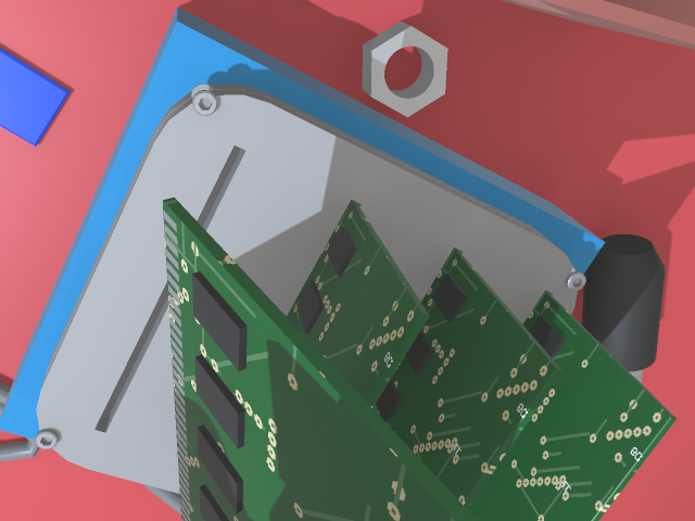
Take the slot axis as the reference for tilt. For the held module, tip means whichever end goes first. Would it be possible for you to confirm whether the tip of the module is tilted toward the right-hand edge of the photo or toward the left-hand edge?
It is tilted toward the left-hand edge.
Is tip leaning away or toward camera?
toward
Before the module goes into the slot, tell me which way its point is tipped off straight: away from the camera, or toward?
Toward
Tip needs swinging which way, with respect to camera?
Away from the camera.
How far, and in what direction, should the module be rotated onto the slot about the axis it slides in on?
28.8 degrees clockwise
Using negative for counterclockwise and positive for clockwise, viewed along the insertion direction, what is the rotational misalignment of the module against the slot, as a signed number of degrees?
-28.8°
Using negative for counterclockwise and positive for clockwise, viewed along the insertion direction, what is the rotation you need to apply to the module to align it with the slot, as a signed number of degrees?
+28.8°
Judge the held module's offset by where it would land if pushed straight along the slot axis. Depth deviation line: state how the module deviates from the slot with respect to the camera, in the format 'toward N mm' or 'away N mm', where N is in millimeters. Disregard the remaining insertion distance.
toward 6.4 mm
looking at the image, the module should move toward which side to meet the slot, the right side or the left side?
the left side
